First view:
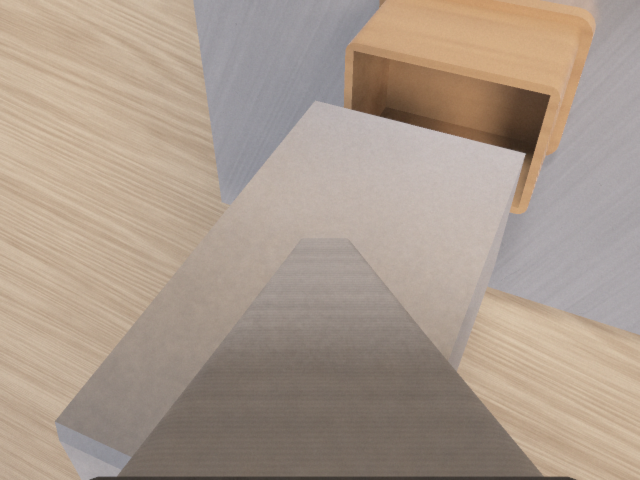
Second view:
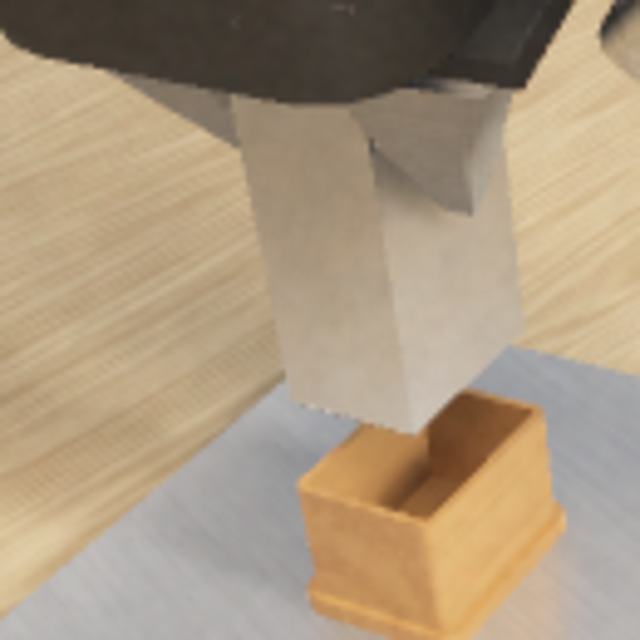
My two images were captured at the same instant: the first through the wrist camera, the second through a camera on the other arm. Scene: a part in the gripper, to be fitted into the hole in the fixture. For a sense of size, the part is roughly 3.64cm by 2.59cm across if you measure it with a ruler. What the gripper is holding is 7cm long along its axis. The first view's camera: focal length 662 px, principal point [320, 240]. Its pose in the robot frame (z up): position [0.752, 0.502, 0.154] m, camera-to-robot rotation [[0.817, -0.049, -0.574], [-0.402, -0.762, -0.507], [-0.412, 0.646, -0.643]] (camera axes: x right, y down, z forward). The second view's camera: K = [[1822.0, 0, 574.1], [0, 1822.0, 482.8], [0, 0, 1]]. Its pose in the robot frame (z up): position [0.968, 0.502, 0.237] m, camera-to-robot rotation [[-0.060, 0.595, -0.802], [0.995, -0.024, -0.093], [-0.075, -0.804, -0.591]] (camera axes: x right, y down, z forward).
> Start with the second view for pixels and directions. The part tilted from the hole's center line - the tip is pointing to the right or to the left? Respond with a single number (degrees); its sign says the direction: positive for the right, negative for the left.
0

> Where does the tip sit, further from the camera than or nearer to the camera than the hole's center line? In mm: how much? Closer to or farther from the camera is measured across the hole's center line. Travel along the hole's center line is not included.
0.2 mm further

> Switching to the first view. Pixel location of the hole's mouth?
[438, 131]

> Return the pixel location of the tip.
[410, 181]

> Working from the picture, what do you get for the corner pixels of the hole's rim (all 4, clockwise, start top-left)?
[353, 50], [550, 95], [518, 208], [349, 160]

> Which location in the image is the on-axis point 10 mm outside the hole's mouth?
[422, 160]

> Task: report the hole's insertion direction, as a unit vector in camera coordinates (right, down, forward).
[0.41, -0.65, 0.64]

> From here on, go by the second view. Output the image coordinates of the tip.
[411, 370]

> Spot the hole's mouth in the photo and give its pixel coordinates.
[422, 446]

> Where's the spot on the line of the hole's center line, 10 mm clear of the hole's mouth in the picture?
[415, 401]

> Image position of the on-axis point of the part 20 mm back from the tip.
[396, 272]

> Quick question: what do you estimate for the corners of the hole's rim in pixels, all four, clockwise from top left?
[304, 484], [418, 380], [535, 410], [427, 521]

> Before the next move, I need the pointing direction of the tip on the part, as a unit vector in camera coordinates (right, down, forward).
[0.08, 0.80, 0.59]

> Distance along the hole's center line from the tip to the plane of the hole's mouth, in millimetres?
16.6 mm

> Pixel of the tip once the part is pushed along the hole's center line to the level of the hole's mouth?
[422, 446]

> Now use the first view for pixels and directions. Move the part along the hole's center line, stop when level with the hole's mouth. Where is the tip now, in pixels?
[437, 131]
